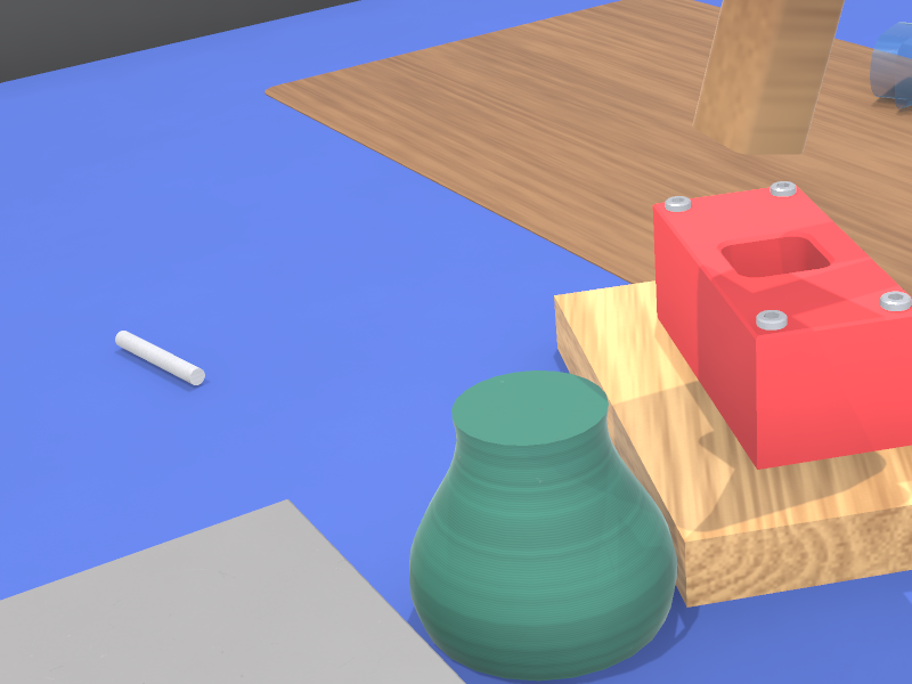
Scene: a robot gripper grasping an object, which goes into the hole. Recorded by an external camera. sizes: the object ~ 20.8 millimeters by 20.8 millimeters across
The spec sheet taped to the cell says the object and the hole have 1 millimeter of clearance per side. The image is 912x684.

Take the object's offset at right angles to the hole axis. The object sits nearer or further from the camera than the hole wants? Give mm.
Nearer, 5.2 mm.
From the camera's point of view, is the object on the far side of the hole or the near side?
The near side
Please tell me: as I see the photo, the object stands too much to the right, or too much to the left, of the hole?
Too much to the left
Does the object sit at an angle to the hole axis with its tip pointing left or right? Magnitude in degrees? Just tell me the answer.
left, 15°
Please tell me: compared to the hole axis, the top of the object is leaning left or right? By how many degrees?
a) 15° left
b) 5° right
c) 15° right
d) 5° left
c
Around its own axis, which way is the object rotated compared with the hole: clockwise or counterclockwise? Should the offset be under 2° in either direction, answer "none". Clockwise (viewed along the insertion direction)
counterclockwise
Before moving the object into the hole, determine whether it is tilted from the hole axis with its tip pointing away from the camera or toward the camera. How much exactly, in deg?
toward, 4°
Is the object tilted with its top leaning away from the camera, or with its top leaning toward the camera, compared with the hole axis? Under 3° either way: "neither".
away
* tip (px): (747, 138)
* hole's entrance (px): (774, 253)
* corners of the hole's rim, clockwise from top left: (716, 243), (803, 230), (835, 264), (744, 278)
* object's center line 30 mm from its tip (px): (779, 14)
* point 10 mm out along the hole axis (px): (774, 215)
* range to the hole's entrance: 40.9 cm
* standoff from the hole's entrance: 3.17 cm
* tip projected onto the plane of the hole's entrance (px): (748, 262)
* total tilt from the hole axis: 15°
